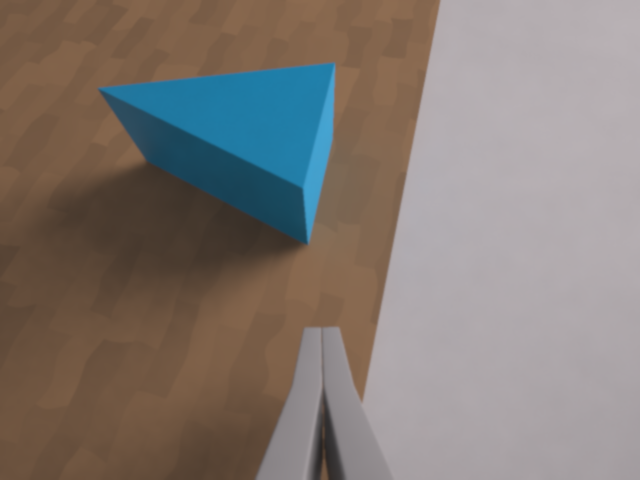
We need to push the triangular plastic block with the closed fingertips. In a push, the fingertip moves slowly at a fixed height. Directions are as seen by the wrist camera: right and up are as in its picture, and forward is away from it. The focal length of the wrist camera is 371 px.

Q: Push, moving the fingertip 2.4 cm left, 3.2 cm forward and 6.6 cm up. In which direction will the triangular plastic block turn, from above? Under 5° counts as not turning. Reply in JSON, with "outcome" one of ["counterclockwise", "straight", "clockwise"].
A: {"outcome": "counterclockwise"}

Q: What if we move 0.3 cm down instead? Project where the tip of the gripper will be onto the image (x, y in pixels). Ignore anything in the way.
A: [321, 368]

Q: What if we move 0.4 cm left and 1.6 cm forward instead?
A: [310, 344]

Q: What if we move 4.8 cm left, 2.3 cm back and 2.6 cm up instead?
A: [122, 282]
